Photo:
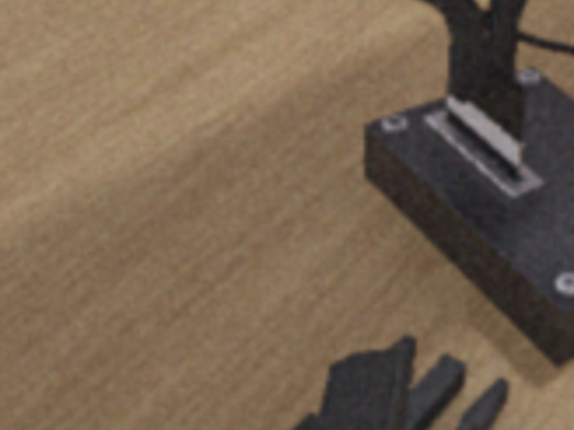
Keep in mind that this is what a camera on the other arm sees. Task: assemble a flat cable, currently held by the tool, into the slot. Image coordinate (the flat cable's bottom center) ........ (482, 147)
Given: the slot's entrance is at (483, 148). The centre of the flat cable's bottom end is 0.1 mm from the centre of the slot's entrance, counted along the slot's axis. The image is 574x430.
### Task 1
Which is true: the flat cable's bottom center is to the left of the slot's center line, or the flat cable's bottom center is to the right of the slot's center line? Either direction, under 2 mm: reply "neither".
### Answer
neither
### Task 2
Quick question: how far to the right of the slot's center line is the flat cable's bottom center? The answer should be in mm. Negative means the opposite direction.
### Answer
-0.4
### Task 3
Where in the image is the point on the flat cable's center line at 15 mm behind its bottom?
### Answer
(485, 96)
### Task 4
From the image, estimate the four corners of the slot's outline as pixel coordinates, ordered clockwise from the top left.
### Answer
(444, 119), (452, 116), (524, 179), (516, 182)
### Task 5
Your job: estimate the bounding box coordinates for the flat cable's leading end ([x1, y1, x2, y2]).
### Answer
[446, 117, 519, 178]
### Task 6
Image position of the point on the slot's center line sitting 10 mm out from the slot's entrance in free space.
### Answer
(486, 114)
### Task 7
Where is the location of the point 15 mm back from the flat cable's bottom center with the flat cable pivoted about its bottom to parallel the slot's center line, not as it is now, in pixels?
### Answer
(485, 96)
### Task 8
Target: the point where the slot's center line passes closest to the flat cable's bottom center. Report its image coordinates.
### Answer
(483, 147)
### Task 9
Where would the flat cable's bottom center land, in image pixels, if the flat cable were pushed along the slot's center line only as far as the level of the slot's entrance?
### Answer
(482, 147)
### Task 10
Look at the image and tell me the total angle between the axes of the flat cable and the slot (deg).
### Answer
0.0°
